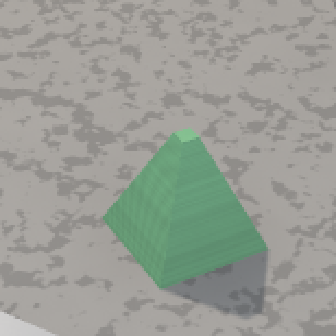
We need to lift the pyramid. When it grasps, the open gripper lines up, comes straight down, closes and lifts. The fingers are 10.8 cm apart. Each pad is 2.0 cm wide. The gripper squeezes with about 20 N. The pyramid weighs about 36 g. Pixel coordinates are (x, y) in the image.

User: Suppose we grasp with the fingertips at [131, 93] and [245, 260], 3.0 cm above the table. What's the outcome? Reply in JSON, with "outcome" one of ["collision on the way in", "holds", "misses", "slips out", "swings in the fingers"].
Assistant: {"outcome": "holds"}
